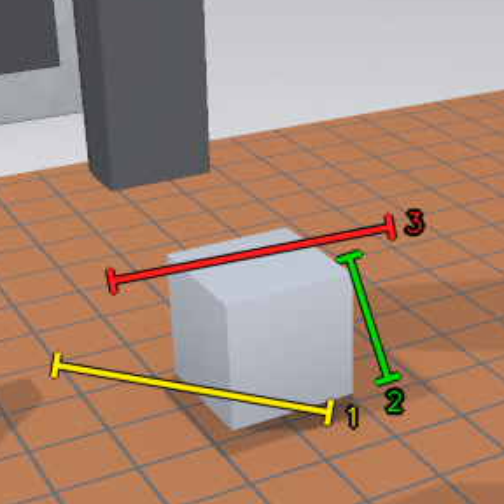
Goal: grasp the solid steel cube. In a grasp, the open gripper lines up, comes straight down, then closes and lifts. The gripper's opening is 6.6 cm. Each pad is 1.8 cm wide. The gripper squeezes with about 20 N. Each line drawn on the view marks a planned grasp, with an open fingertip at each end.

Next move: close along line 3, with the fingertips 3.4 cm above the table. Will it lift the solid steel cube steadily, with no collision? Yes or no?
No
